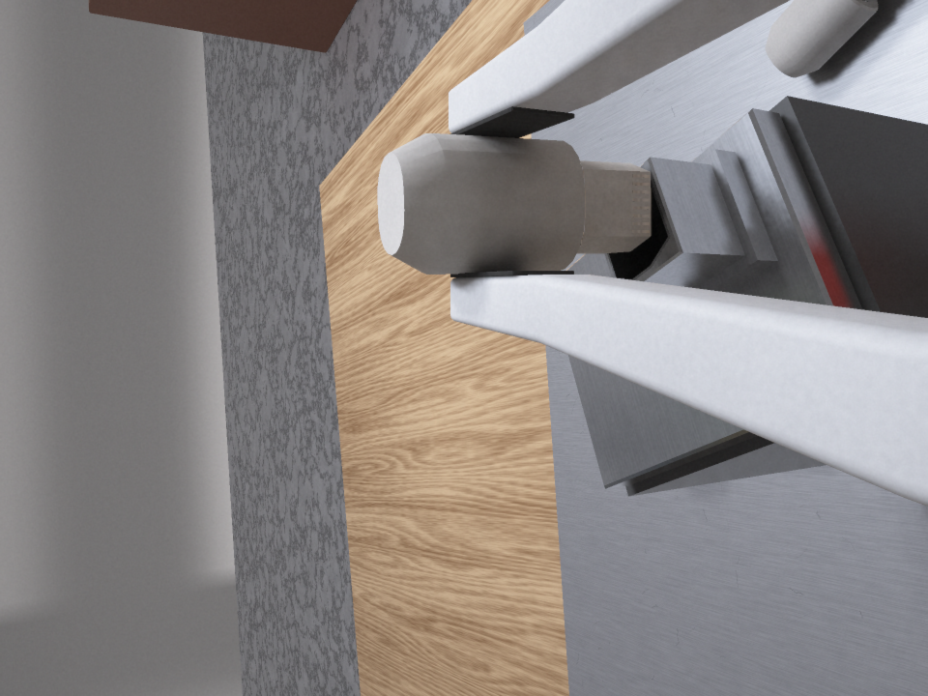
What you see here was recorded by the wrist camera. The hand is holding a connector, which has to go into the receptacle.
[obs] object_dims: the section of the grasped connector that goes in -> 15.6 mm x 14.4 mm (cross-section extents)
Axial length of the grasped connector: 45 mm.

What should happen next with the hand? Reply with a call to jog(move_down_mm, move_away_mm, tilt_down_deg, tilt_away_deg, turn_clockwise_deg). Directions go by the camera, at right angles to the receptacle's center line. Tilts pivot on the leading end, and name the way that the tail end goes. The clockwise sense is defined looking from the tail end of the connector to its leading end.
jog(3.9, -0.9, -3, -5, -27)
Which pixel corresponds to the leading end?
(626, 208)
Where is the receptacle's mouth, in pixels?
(632, 230)
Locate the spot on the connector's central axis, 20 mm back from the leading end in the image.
(528, 206)
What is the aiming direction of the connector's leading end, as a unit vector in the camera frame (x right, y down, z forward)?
[0.92, -0.06, 0.39]
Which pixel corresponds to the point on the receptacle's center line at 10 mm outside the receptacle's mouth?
(588, 227)
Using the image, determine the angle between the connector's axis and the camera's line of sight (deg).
54
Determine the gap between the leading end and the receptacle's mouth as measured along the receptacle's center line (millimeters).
1.1
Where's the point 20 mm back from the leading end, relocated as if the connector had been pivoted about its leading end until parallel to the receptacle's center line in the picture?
(534, 200)
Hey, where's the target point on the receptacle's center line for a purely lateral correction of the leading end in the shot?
(627, 230)
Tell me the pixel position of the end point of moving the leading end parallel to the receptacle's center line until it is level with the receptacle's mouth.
(631, 208)
